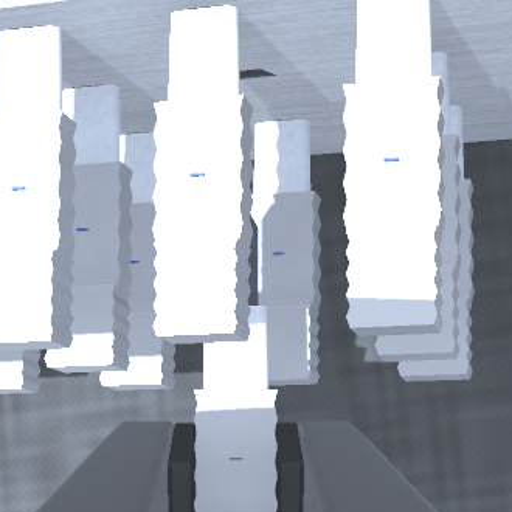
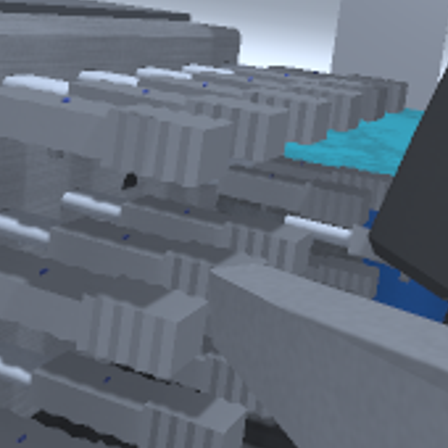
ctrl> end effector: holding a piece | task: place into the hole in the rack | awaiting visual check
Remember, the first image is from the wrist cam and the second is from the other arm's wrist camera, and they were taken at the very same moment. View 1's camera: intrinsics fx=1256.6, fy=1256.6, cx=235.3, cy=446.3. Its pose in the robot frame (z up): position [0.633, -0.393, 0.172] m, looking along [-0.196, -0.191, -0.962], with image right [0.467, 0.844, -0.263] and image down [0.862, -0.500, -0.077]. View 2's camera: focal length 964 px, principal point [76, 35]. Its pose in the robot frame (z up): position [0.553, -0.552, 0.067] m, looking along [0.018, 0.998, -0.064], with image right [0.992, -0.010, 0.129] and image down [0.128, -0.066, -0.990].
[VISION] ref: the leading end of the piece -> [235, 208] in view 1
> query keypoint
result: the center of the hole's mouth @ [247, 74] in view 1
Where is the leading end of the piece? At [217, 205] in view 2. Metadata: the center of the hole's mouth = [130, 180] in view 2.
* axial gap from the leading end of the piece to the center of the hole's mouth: 16 mm
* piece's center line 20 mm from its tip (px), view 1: [235, 381]
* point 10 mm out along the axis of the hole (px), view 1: [247, 158]
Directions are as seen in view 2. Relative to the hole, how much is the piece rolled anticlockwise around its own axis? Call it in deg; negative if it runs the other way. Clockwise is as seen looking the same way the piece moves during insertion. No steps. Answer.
-15
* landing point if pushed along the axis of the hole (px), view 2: [126, 183]
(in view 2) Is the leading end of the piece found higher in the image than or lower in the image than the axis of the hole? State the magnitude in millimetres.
1 mm lower
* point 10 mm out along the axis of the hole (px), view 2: [187, 194]
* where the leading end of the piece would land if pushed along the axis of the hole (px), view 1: [236, 76]
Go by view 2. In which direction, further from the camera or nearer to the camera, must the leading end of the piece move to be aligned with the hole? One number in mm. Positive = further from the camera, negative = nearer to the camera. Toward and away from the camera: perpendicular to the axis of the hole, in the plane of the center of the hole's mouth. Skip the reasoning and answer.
1
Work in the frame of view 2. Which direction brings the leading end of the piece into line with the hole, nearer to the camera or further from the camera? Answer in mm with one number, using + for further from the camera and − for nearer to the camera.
1
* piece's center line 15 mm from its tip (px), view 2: [313, 230]
